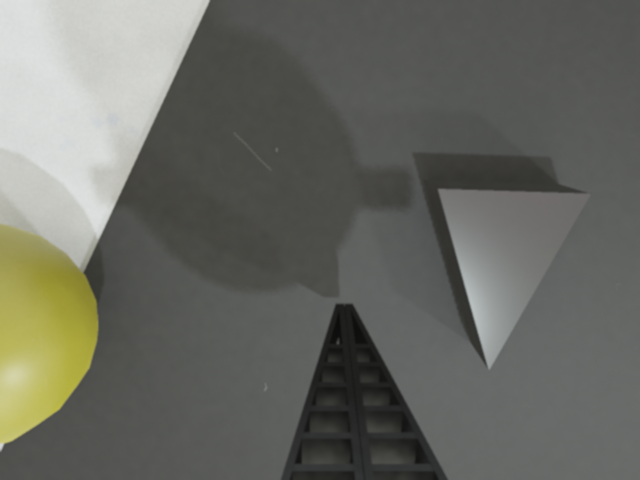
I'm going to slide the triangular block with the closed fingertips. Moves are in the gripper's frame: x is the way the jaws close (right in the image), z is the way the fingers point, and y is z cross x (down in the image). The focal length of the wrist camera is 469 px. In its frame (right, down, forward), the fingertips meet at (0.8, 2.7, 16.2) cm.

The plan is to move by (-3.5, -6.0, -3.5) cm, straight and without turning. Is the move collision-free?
Yes

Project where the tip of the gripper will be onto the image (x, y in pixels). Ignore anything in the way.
(203, 177)

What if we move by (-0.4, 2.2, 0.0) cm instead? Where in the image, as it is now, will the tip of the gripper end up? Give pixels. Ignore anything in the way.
(331, 369)

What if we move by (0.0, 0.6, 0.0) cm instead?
(343, 330)
